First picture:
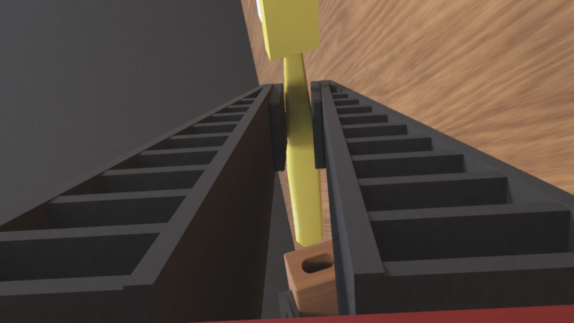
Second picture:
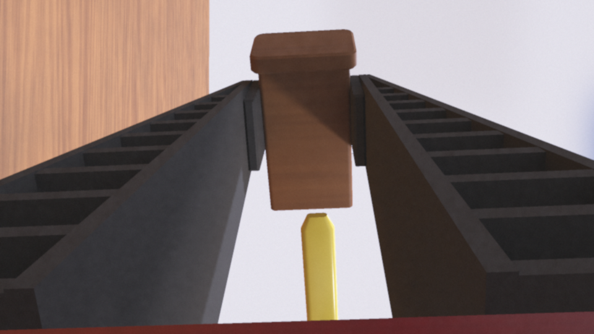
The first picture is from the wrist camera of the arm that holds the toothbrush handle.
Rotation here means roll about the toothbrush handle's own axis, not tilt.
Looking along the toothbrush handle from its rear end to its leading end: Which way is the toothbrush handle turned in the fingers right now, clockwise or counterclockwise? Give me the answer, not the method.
counterclockwise

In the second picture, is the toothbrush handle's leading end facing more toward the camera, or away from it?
toward
